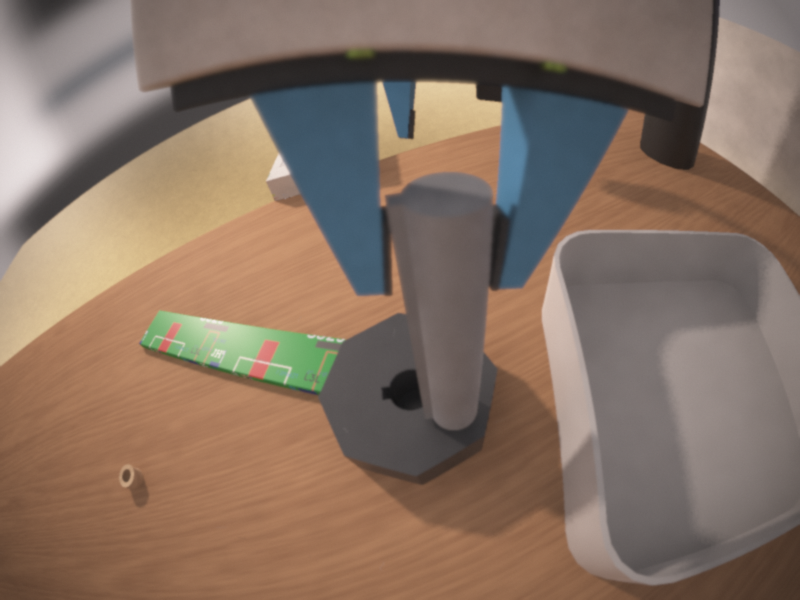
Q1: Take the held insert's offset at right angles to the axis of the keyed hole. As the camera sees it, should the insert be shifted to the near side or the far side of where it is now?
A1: the far side
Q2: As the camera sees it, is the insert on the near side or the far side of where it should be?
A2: the near side
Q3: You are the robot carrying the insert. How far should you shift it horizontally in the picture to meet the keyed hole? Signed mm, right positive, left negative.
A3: -16.4 mm
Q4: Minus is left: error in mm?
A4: 16.4 mm
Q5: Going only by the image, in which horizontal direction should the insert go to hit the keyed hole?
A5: Leftward
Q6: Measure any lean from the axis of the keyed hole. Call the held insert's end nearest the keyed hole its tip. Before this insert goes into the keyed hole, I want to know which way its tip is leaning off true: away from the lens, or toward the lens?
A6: Toward the lens
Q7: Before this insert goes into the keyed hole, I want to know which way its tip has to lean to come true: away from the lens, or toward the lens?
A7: Away from the lens
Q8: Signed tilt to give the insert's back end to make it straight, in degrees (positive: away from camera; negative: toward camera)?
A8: -3°
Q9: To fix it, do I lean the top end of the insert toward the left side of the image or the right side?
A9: Left side
